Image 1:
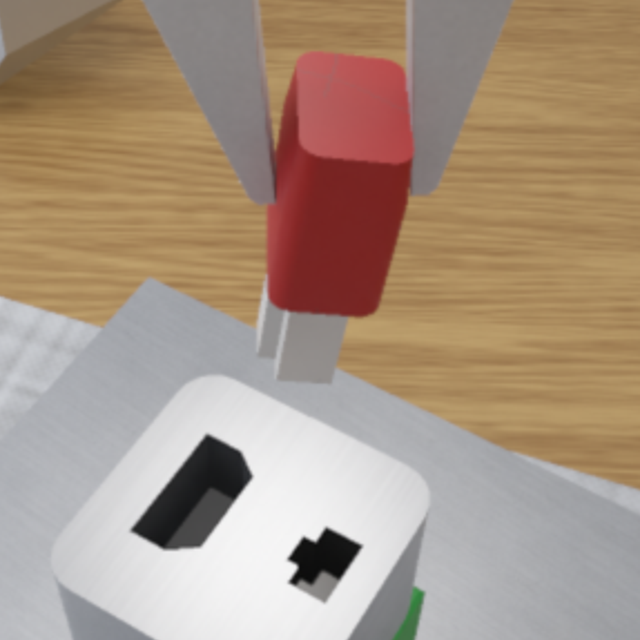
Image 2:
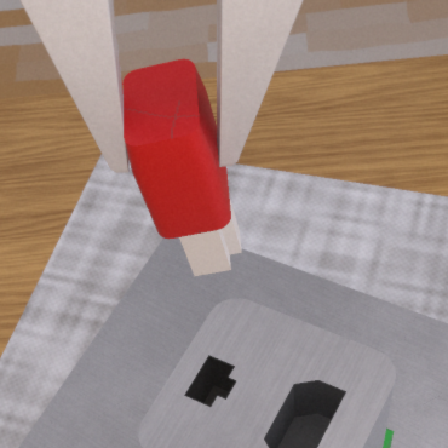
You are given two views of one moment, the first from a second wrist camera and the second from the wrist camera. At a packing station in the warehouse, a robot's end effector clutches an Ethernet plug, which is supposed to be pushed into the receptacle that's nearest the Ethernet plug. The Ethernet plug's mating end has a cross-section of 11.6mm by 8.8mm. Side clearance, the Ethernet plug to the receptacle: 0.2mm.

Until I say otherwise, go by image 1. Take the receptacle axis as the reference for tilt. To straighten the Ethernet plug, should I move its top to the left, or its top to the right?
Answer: Top to the left

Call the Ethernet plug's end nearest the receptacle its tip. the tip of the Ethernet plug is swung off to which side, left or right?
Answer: left

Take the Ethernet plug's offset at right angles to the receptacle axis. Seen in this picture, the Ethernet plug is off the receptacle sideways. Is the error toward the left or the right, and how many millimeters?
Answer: Toward the left, 4.8 mm

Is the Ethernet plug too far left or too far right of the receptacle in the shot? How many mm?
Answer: Left, 4.8 mm

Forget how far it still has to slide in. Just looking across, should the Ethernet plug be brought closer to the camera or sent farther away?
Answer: closer

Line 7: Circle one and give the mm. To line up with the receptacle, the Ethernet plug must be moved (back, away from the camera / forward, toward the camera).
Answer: Forward, toward the camera, 1.2 mm

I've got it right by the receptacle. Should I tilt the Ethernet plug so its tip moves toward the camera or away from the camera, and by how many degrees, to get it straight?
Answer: Tip away from the camera, 2°

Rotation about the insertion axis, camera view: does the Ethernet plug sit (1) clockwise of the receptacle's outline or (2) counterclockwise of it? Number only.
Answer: 2

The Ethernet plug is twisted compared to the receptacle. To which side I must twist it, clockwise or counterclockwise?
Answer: Clockwise
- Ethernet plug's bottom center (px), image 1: [302, 346]
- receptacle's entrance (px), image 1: [325, 564]
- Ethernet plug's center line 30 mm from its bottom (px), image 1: [343, 157]
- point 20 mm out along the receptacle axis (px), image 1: [331, 494]
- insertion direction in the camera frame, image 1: [-0.03, 0.57, 0.82]
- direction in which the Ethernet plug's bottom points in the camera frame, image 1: [-0.15, 0.59, 0.80]
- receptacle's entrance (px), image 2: [209, 380]
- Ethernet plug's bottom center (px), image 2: [210, 247]
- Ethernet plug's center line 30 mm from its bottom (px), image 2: [170, 132]
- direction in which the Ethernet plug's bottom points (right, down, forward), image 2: [0.25, 0.50, 0.83]
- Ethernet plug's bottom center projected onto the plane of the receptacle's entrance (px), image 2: [230, 384]
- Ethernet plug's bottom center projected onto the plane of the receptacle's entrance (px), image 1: [294, 555]
